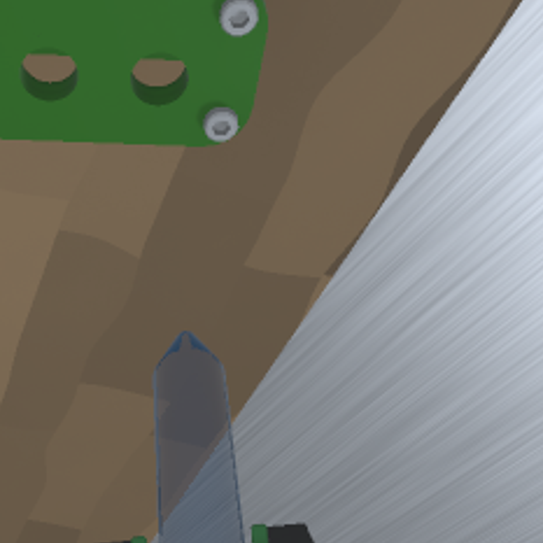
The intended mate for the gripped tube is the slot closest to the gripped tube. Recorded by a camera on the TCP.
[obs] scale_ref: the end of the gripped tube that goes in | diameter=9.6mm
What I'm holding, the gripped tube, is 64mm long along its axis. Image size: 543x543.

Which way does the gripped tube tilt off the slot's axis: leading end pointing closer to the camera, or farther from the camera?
farther

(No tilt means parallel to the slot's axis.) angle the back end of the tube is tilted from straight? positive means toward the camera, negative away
+9°
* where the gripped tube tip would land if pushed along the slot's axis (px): (163, 71)
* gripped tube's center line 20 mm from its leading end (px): (193, 436)
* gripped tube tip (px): (185, 337)
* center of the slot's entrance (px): (159, 79)

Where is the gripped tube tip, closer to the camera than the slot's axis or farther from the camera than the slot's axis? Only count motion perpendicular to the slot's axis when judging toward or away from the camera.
closer

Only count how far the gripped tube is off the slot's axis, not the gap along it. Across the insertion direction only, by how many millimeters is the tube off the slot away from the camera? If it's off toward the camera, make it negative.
-1 mm
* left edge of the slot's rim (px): (130, 82)
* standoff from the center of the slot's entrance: 64 mm
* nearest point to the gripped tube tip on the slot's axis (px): (180, 345)
